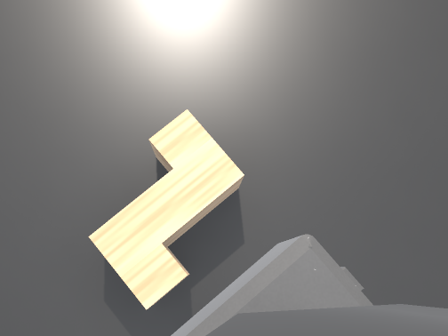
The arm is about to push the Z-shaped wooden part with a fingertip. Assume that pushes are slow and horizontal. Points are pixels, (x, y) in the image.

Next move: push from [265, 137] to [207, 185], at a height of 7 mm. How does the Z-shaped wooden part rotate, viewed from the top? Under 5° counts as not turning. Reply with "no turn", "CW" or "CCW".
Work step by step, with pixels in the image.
In the image, it goes mostly left.
The center of mass is at [170, 210].
The push's line passes through the center of mass.
Pushing left, through the center of mass, slides it with almost no turn.
Answer: no turn
